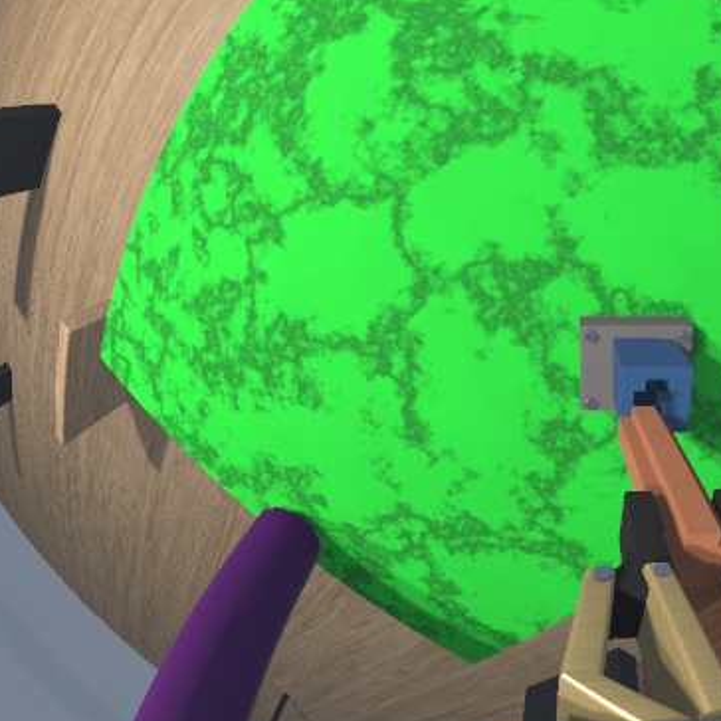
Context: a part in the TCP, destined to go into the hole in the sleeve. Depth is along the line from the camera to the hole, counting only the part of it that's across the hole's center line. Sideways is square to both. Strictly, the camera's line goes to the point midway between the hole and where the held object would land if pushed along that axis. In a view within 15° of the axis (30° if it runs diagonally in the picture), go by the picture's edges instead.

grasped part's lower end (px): [640, 427]
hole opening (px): [656, 401]
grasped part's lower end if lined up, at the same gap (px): [659, 408]
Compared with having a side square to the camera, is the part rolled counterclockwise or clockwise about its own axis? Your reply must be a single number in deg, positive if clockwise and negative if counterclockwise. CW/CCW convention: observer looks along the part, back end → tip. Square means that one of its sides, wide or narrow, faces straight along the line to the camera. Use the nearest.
28
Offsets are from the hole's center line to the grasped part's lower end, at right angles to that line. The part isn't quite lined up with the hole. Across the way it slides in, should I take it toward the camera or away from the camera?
toward
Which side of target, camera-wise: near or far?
Far.
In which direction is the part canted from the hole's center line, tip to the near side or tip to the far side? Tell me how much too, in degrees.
0°
